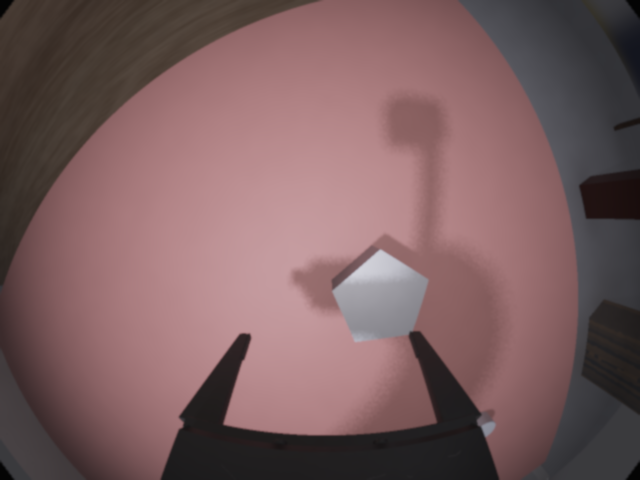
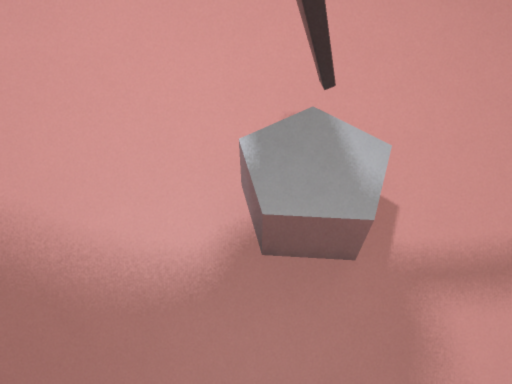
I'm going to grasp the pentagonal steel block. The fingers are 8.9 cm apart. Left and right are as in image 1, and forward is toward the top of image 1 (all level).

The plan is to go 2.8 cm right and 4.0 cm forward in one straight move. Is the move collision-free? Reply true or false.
true
